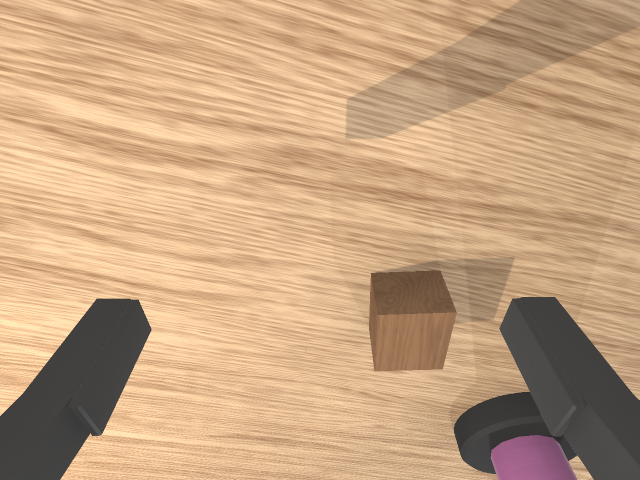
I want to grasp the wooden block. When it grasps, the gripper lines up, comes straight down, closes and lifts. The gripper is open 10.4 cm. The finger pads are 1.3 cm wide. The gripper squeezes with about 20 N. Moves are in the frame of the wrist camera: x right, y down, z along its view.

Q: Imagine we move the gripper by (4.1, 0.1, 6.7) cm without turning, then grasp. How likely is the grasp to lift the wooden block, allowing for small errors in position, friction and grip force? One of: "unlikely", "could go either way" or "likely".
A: could go either way

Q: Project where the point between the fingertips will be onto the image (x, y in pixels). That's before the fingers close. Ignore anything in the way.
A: (409, 288)

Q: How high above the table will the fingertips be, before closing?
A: 1.7 cm

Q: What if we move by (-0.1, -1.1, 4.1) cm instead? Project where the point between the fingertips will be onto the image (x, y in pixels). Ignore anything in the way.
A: (319, 265)

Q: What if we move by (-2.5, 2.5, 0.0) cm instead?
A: (238, 401)

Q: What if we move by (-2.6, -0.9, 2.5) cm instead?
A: (250, 274)

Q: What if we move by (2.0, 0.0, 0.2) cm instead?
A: (391, 312)

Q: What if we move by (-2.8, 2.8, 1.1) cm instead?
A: (236, 395)

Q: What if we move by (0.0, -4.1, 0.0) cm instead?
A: (324, 171)

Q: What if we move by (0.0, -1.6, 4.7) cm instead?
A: (323, 252)

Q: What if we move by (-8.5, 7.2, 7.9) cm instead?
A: (154, 424)
